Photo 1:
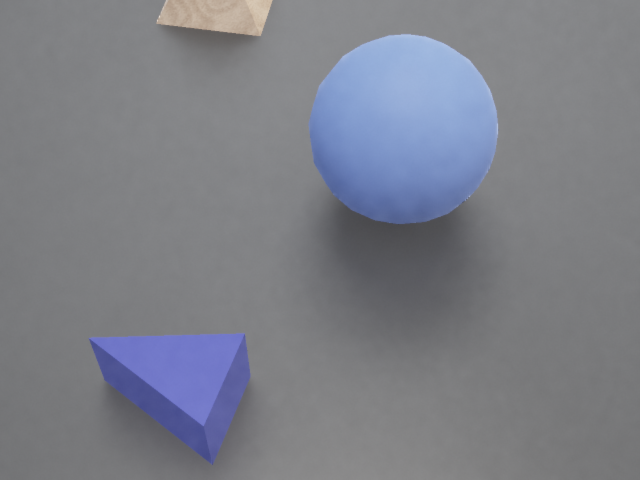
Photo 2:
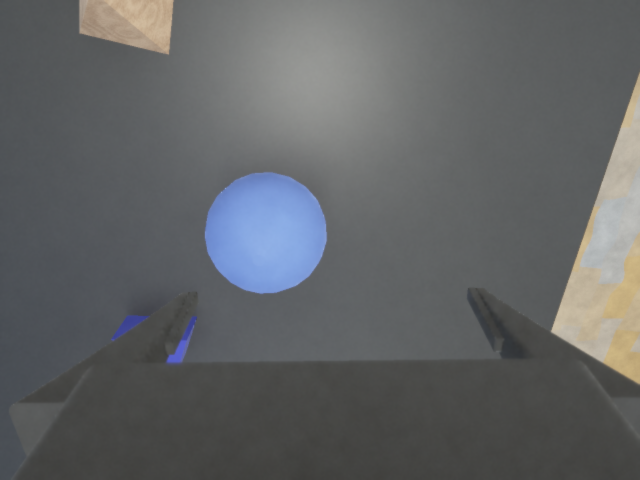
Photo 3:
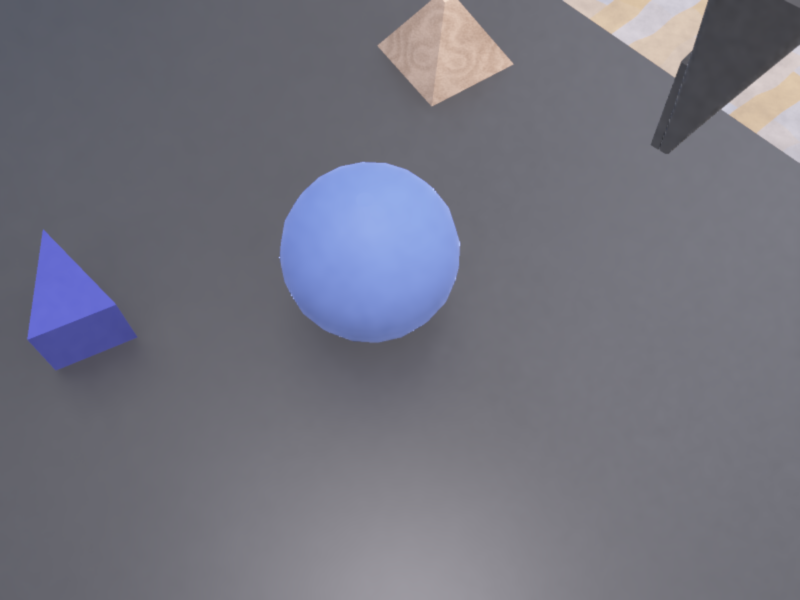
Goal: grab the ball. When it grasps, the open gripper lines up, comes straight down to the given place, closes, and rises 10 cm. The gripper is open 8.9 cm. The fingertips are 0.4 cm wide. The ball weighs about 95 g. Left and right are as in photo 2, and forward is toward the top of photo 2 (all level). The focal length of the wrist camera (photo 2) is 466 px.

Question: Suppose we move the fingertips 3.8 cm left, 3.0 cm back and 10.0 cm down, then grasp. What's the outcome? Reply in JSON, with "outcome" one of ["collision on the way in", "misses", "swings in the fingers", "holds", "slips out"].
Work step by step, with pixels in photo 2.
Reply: Open fingertips: (181, 247) and (340, 245)
Their height above the table: 4.0 cm
Way in: clear.
The fingers overlap it by 2.7 cm from their tips.
Width at the pads: 6.4 cm
Once gripped, the pads press on it about 10° from head-on.
Weight: about 95 g
Center of mass: (266, 233), 0.5 cm horizontally from the middle of where it's gripped
The pads can hold that.
Answer: {"outcome": "holds"}

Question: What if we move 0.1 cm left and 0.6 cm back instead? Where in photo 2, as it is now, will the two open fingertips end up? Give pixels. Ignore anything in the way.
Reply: (196, 310) and (460, 307)

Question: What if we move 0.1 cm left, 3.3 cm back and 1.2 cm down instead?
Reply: (213, 352) and (444, 349)

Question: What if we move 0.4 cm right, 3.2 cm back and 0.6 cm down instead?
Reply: (222, 360) and (461, 357)

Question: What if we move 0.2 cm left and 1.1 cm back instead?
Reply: (197, 324) and (458, 320)
